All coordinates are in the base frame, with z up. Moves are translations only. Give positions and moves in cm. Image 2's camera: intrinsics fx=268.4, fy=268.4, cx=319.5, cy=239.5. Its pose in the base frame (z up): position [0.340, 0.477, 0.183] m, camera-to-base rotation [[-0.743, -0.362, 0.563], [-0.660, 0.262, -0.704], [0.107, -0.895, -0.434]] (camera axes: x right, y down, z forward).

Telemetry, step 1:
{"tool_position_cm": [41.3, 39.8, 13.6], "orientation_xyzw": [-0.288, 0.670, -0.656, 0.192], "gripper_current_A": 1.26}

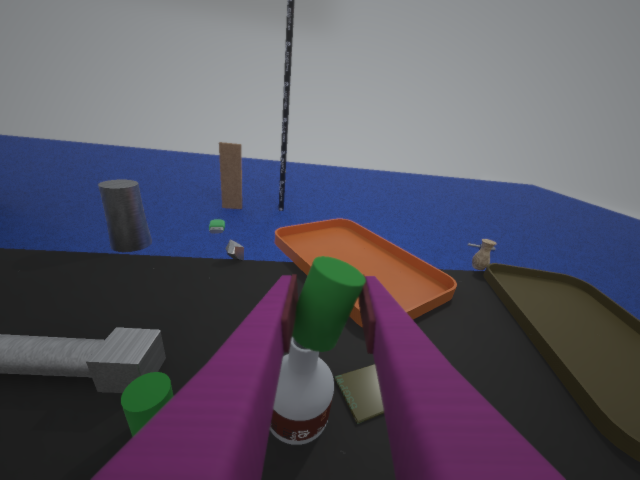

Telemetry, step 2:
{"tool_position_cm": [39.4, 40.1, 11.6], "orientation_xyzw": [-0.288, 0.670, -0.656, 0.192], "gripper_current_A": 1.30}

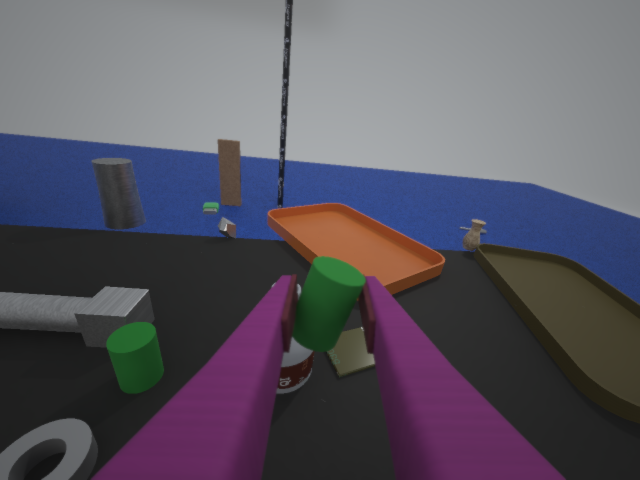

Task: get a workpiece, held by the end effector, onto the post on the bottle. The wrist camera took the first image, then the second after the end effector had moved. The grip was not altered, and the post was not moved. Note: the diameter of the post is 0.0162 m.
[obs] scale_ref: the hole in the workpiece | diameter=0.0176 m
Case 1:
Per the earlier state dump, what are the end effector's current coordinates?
[39.4, 40.1, 11.6]
